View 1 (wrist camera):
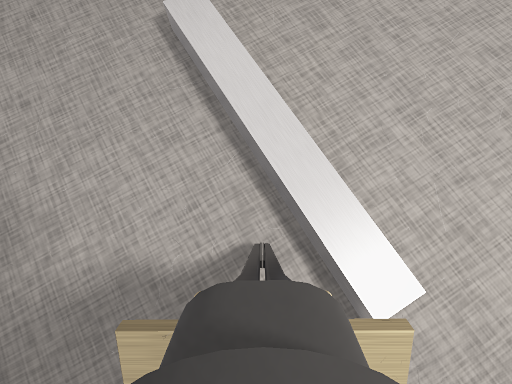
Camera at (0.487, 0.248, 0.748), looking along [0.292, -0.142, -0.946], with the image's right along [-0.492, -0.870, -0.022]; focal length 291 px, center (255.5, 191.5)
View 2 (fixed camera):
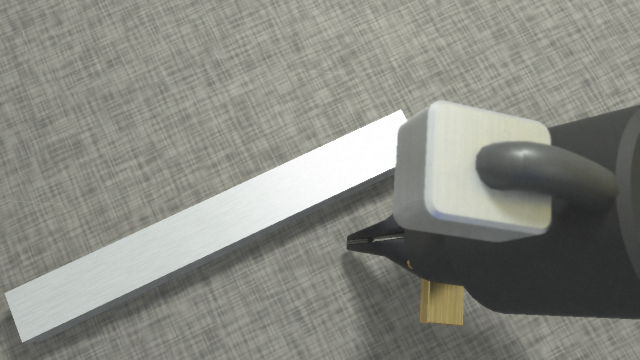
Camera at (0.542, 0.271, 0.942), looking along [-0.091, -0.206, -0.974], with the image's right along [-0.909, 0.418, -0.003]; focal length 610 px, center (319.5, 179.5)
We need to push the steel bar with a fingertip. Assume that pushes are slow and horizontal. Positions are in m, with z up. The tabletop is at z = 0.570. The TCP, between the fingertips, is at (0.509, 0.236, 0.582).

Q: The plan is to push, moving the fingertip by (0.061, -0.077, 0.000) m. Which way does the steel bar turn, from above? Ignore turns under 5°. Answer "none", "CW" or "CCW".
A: CCW
